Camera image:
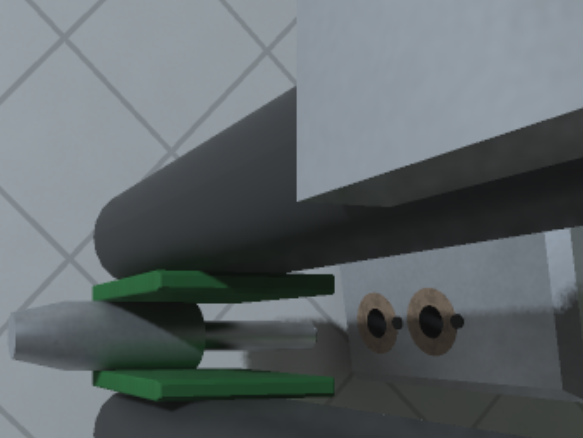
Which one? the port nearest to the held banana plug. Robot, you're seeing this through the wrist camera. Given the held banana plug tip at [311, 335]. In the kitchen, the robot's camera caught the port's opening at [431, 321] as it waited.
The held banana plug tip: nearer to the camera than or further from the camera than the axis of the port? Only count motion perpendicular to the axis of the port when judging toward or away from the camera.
Further

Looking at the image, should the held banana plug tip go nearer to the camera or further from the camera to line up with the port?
Nearer

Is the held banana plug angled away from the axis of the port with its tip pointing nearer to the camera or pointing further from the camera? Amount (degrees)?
3° further

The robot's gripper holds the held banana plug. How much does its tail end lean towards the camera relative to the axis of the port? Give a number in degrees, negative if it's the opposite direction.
3

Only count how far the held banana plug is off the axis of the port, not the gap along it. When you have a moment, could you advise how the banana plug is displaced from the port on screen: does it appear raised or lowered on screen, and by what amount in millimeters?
Raised, 0.7 mm

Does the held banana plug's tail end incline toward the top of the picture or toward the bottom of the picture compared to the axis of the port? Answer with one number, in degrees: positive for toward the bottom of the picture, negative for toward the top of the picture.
-8

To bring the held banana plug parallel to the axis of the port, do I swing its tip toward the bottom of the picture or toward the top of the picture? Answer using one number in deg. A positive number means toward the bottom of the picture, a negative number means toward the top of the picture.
-8
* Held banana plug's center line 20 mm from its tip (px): [177, 335]
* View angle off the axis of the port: 51°
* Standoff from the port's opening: 17.9 mm
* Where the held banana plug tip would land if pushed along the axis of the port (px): [423, 318]
